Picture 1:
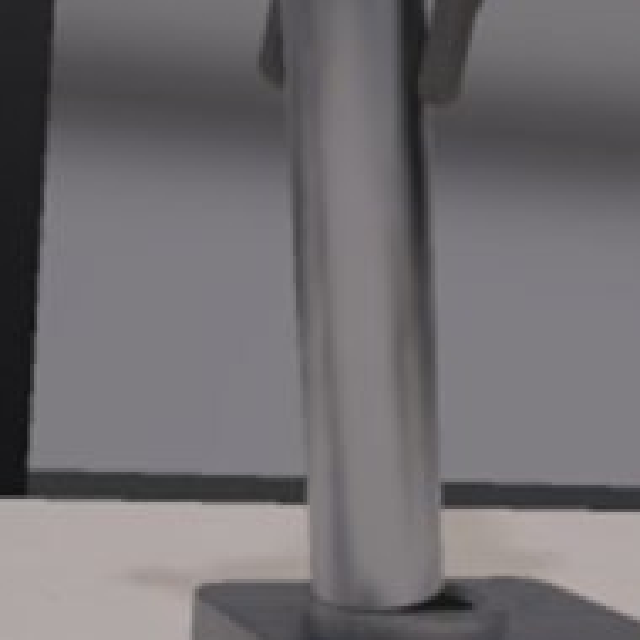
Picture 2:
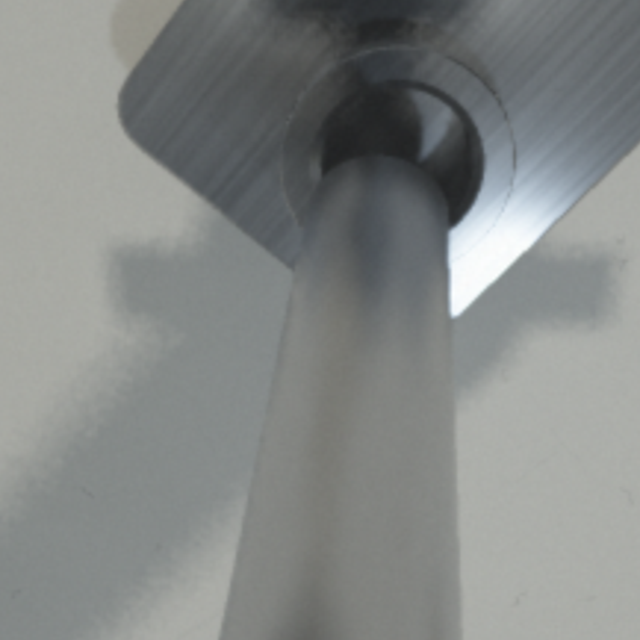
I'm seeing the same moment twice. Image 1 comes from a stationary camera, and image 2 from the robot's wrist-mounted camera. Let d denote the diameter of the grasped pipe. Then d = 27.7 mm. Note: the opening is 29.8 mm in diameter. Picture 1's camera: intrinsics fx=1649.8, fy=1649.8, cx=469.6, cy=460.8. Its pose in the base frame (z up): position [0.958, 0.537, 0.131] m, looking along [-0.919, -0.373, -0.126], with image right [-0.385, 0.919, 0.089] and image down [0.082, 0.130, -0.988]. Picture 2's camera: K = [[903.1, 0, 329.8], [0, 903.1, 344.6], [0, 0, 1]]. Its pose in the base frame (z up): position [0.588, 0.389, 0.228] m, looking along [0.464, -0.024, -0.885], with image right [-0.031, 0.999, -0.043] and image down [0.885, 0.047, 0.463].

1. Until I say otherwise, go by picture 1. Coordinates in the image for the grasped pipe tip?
[377, 584]
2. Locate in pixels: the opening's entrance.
[409, 593]
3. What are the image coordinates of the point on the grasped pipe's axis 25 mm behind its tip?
[372, 471]
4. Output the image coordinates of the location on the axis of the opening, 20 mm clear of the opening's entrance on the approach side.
[417, 502]
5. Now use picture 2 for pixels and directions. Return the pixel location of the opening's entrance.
[396, 168]
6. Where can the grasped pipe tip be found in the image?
[377, 219]
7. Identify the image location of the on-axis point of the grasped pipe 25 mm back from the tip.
[371, 294]
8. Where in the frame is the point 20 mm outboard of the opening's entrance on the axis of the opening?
[399, 202]
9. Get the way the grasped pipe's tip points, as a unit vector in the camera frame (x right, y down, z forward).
[0.09, -0.63, 0.78]
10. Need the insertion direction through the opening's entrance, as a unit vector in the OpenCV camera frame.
[0.04, -0.46, 0.89]
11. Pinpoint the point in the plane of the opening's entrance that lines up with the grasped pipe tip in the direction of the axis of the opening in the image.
[377, 214]
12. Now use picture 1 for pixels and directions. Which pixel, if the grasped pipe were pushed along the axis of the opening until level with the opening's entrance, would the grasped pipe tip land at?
[376, 598]
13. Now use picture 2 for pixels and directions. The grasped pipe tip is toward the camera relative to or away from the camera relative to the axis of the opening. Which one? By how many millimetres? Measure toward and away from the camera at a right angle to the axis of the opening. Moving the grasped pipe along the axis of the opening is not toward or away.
9 mm away
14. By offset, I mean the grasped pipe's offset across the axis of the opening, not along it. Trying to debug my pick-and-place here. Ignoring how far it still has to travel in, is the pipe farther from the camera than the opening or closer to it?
Farther
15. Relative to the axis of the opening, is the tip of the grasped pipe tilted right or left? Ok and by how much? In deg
3° right
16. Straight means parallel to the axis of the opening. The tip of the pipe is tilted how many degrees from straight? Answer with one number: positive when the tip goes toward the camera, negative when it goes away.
+11°
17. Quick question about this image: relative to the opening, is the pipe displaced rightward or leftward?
It's displaced leftward.
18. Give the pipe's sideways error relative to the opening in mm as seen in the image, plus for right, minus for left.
-4 mm
